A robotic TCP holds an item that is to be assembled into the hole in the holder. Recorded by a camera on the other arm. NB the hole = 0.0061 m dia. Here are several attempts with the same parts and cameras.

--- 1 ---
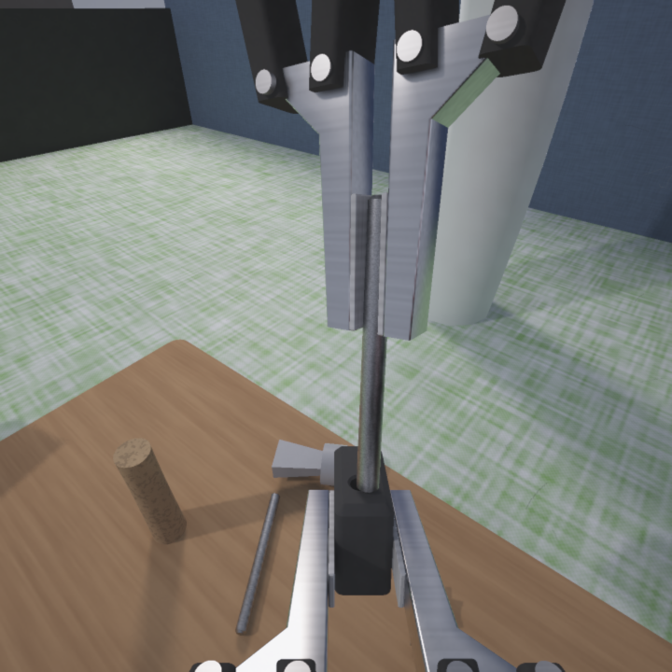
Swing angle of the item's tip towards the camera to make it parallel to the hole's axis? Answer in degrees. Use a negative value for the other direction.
-0.8
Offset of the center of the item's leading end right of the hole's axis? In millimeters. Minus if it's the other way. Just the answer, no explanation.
1.6
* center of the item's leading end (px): (367, 488)

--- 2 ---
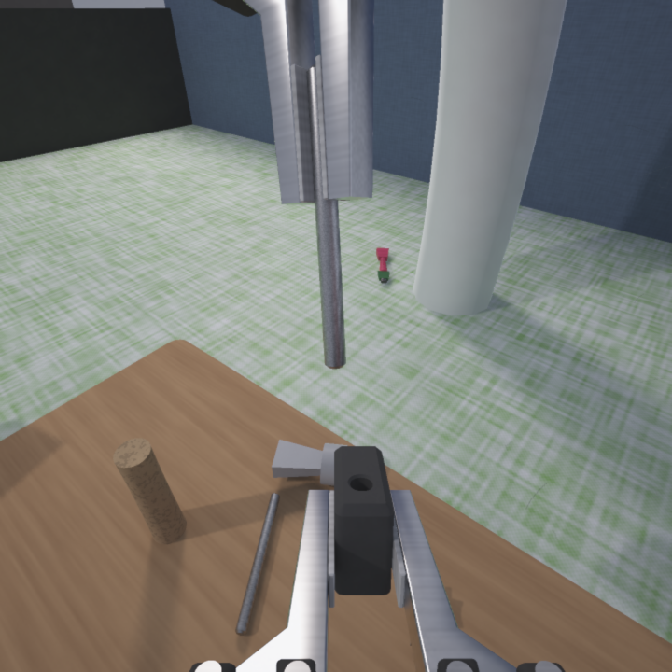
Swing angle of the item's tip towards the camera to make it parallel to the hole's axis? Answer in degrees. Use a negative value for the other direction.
-2.4
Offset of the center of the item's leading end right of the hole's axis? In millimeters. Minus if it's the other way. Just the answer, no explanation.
-7.2
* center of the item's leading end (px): (335, 366)

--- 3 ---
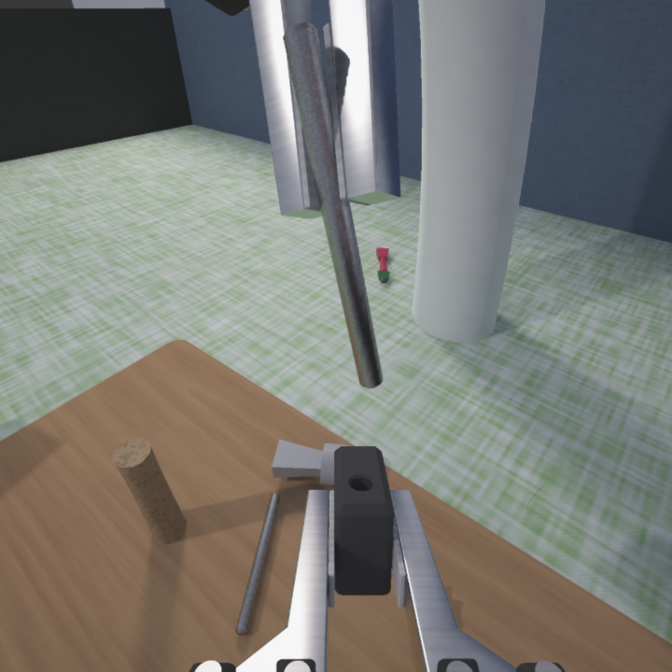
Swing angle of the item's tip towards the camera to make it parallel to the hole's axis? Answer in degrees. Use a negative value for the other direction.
13.6
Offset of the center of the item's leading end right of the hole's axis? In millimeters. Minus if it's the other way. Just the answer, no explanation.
2.0
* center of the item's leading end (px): (371, 383)

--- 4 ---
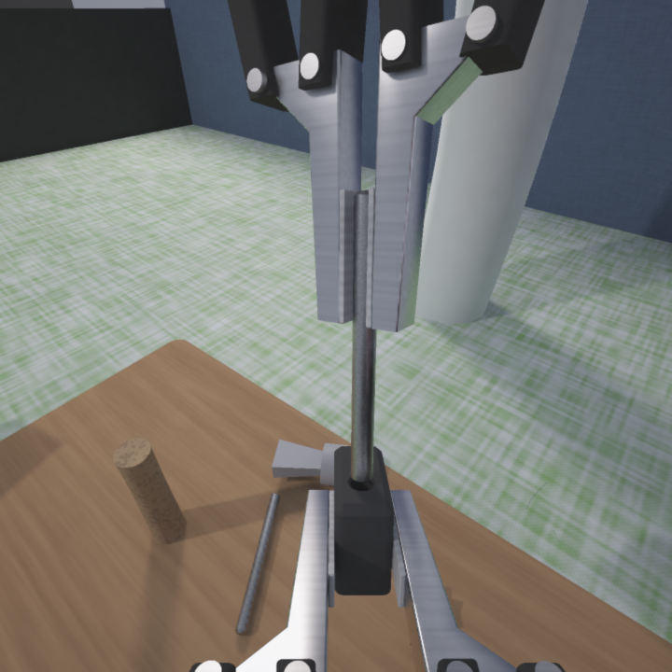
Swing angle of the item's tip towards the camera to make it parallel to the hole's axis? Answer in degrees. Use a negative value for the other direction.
0.0
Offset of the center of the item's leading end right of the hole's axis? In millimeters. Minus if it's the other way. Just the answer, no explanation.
0.0
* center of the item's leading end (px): (361, 478)
